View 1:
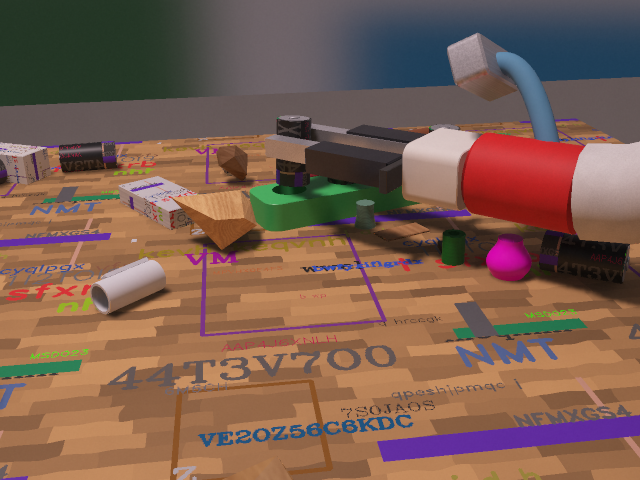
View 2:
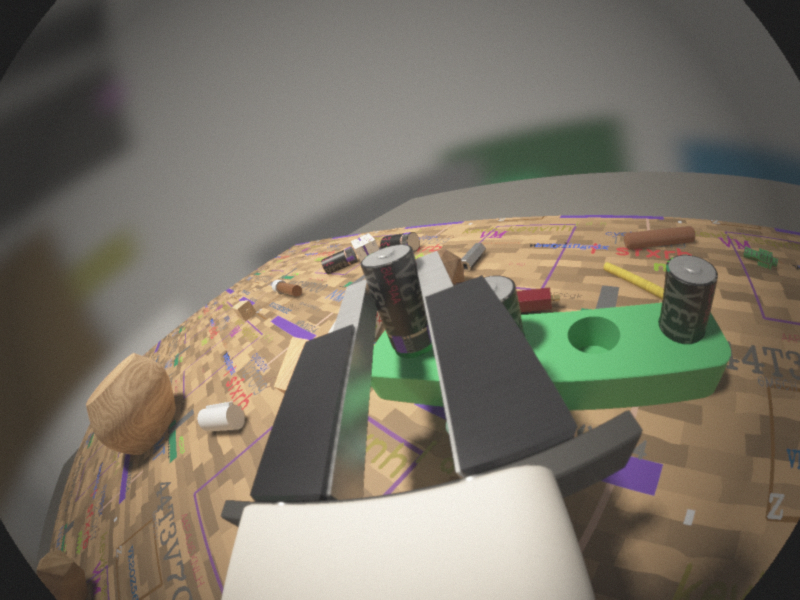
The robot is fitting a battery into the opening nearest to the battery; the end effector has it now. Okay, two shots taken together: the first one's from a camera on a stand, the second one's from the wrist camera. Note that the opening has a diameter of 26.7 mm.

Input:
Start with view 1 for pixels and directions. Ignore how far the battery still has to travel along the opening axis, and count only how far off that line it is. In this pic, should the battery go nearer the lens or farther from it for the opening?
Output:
Farther
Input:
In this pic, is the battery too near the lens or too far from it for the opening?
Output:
Too near
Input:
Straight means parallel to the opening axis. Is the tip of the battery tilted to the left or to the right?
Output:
The tip is tilted to the left.
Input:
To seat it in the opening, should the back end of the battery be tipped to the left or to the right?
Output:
left
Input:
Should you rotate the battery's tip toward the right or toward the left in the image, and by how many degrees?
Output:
Toward the right, 3.0°
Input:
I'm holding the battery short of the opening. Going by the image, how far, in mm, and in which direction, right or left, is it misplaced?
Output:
2.9 mm, right
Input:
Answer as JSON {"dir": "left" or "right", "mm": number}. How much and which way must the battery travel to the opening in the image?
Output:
{"dir": "left", "mm": 2.9}
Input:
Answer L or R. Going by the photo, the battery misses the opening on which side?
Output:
R
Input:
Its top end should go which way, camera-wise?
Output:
Toward the camera.
